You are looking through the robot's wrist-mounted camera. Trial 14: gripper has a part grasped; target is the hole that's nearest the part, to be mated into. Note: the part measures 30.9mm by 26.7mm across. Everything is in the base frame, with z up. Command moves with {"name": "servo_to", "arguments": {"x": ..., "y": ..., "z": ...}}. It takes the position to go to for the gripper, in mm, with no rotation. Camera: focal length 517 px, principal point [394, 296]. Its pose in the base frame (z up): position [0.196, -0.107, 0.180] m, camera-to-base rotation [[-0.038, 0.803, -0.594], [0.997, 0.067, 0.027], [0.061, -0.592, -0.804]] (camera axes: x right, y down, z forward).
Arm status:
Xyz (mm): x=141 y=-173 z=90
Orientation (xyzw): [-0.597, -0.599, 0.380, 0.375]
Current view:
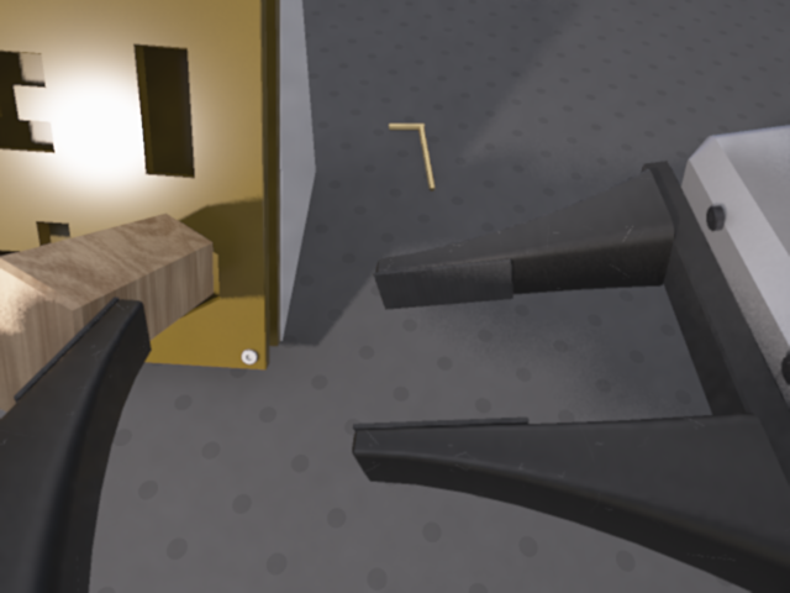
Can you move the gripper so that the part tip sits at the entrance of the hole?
{"name": "servo_to", "arguments": {"x": 135, "y": -176, "z": 76}}
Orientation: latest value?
[-0.597, -0.599, 0.380, 0.375]
